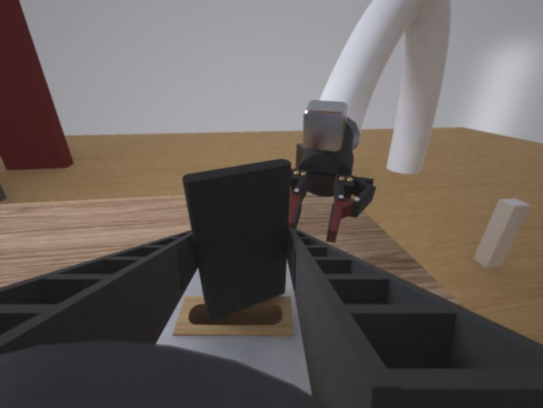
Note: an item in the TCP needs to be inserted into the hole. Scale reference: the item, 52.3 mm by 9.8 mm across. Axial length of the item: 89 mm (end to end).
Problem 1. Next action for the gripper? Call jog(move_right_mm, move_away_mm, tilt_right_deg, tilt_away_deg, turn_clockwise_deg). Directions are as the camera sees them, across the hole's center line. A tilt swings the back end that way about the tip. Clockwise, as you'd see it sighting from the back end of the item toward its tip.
jog(-8.0, -6.3, 0, 0, 26)
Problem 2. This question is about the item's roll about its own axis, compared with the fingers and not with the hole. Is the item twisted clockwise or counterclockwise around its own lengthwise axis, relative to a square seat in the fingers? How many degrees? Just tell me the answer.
26° counterclockwise
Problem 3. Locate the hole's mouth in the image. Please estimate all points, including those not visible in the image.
(235, 313)
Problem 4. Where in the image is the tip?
(247, 301)
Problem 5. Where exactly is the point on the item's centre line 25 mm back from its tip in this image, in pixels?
(246, 271)
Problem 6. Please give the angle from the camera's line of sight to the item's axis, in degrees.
41
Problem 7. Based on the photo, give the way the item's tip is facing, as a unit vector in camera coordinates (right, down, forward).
[0.00, 0.86, 0.51]
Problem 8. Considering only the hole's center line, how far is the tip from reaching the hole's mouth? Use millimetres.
3.0 mm
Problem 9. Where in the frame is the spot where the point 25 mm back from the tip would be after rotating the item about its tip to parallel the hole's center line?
(246, 272)
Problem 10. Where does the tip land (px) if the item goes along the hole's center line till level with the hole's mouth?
(247, 304)
